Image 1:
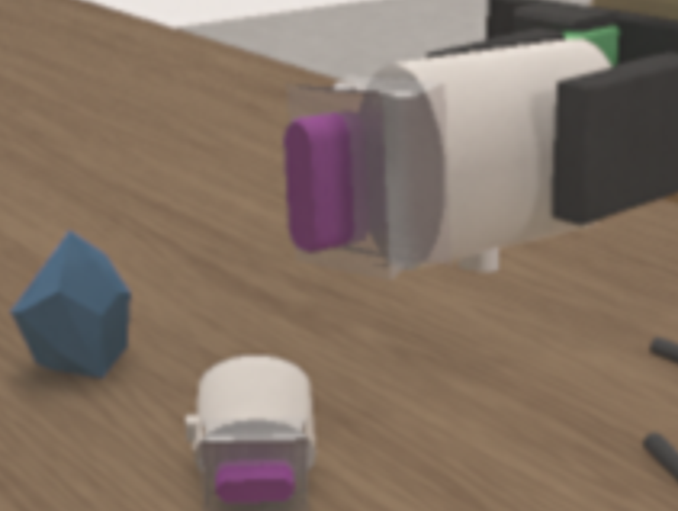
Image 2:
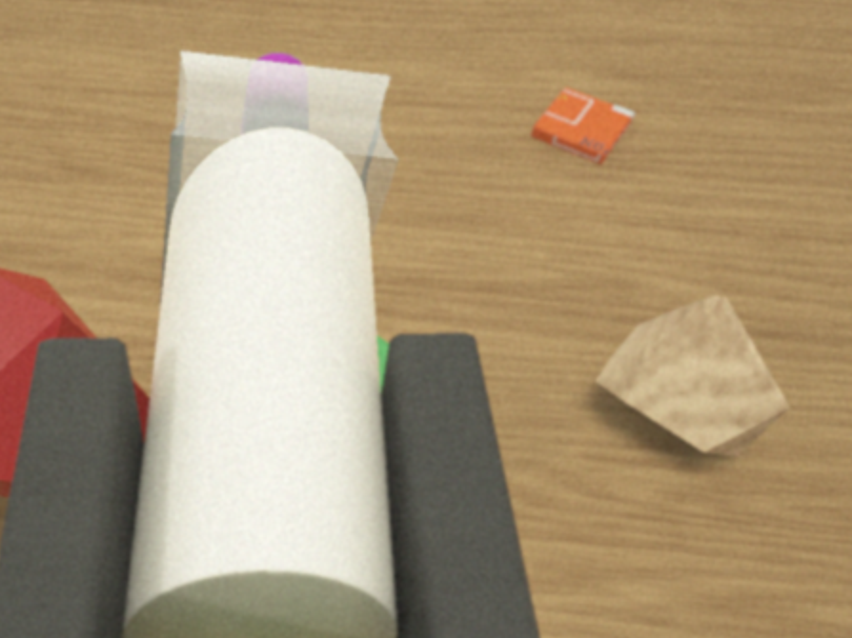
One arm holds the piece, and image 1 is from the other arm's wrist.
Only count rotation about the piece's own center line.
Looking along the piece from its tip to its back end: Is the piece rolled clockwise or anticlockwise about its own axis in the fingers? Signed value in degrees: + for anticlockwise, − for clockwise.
7
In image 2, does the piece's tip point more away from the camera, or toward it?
Away
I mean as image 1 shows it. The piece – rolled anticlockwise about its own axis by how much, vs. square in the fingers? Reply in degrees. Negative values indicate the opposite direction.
7
